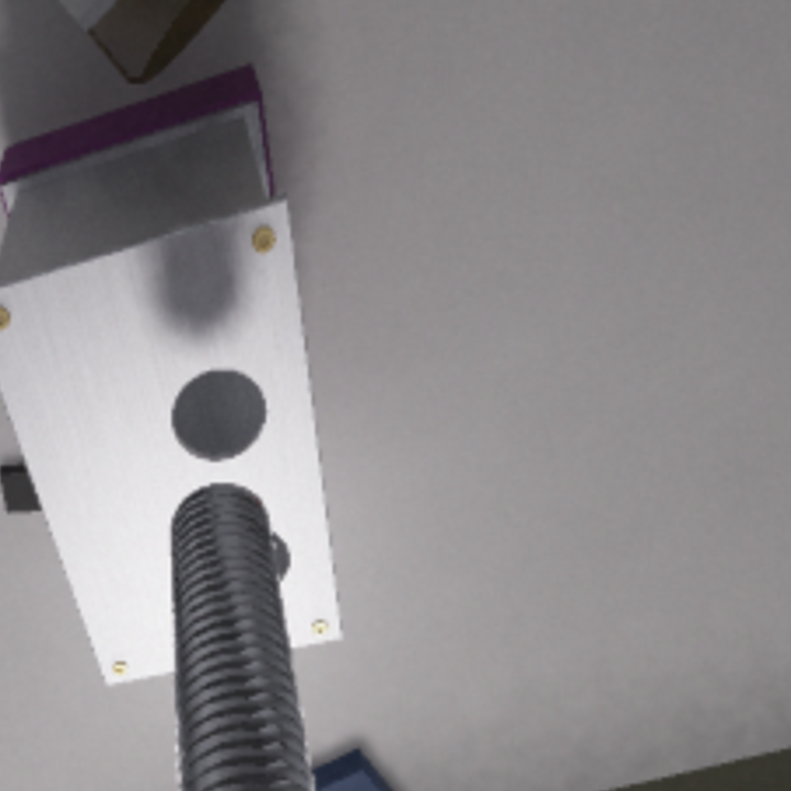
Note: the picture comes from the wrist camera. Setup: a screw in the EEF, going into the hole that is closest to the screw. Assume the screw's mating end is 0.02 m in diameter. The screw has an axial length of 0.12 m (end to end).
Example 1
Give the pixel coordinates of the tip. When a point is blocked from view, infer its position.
(219, 526)
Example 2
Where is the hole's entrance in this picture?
(218, 416)
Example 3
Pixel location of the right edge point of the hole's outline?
(266, 408)
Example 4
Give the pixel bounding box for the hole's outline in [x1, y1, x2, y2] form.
[171, 368, 266, 461]
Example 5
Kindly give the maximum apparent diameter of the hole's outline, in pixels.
98 px
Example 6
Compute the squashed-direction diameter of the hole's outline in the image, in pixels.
90 px
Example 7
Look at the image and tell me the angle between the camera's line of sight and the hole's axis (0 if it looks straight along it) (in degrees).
26°
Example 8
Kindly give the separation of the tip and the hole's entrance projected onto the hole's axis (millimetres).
36.9 mm
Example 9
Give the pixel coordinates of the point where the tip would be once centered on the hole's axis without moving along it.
(228, 505)
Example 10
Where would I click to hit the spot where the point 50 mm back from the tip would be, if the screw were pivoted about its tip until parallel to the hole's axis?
(235, 693)
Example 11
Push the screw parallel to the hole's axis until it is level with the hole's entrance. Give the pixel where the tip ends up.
(210, 436)
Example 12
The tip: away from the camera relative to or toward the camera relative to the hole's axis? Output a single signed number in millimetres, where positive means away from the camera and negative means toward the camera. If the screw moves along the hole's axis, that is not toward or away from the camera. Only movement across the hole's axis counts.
4.1
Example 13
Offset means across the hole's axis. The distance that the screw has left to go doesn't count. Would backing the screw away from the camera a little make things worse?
Yes
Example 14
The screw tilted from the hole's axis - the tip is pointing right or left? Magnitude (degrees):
0°
